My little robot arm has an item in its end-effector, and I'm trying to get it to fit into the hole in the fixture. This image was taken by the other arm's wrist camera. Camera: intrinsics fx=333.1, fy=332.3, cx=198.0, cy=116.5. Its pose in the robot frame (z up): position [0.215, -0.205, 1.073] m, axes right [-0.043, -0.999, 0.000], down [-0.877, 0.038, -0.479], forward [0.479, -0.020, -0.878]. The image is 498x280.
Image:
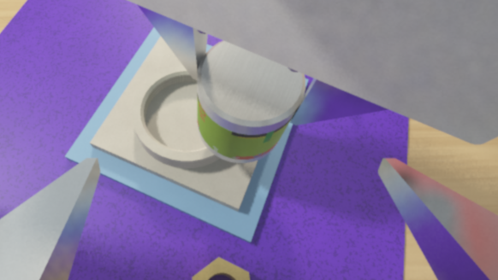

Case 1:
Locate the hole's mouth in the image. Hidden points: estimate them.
(187, 108)
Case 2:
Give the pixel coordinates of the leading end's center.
(238, 124)
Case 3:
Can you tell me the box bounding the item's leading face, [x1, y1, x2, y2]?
[200, 91, 277, 160]
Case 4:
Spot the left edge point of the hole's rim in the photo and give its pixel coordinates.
(143, 105)
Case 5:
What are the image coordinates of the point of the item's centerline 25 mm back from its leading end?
(243, 105)
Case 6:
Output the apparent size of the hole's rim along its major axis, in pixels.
88 px
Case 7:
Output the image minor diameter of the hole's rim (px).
76 px
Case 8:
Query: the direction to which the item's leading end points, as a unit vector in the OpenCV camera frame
[0.00, 0.44, 0.90]
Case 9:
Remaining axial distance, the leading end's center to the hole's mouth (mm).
13 mm
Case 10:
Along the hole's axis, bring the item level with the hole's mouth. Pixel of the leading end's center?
(236, 133)
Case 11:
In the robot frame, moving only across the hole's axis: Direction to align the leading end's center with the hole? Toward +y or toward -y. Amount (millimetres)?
+y, 32 mm
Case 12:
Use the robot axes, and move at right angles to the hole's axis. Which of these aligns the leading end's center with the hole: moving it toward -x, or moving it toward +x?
+x
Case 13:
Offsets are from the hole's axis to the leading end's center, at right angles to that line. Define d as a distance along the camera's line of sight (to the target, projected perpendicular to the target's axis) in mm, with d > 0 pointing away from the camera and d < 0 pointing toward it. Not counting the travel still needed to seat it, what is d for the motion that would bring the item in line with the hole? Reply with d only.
16
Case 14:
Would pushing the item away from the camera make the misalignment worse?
No
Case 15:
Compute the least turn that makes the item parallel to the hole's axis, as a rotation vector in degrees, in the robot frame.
[0, 2, 0]
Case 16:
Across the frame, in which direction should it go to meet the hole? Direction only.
left
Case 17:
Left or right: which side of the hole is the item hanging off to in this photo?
right
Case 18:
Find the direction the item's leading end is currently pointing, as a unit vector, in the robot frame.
[0.04, 0.00, -1.00]
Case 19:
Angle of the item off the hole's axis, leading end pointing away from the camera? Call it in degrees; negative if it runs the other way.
2
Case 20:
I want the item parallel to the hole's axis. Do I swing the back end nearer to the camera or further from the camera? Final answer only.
further
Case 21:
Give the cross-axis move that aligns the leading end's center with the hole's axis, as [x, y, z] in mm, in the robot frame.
[20.0, 32.0, 0.0]
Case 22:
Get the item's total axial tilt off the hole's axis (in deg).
2°
